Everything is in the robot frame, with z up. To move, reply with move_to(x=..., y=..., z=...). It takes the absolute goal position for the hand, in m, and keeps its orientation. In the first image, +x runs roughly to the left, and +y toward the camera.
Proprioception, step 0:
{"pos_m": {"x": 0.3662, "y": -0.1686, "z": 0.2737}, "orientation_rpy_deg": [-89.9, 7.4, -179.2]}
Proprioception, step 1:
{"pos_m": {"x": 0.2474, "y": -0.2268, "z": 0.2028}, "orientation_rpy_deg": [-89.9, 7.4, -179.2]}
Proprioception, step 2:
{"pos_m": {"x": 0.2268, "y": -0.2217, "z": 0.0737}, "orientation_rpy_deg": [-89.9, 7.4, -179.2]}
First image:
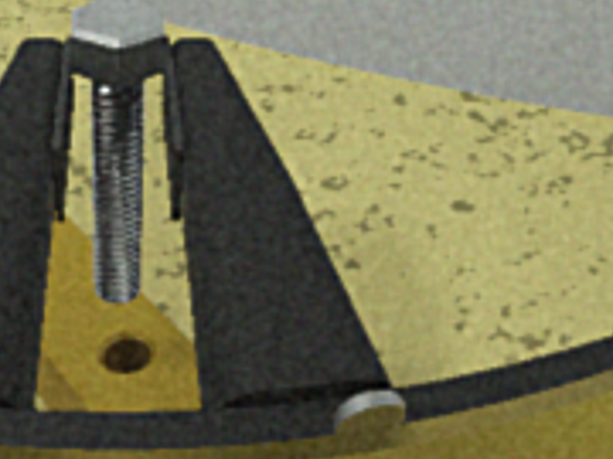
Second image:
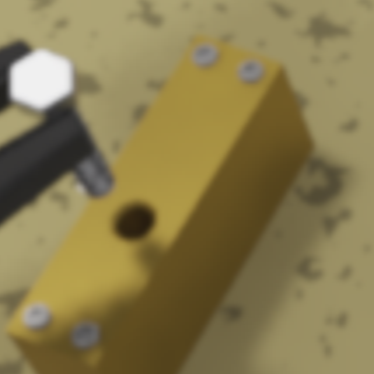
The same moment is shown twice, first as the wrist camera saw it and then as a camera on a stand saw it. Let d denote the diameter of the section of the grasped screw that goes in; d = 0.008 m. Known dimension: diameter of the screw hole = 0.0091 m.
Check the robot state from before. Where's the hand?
{"x": 0.2268, "y": -0.2217, "z": 0.0737}
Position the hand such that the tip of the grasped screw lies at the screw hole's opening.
move_to(x=0.2281, y=-0.2246, z=0.0513)
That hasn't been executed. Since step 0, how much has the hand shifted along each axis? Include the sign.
{"x": -0.1394, "y": -0.0531, "z": -0.2000}
